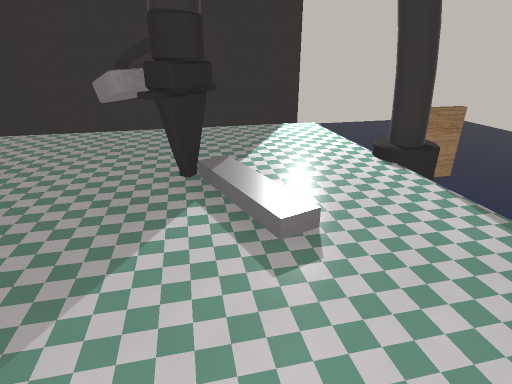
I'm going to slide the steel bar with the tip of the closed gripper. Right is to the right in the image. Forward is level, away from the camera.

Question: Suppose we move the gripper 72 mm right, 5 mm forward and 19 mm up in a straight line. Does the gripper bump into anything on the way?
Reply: Yes
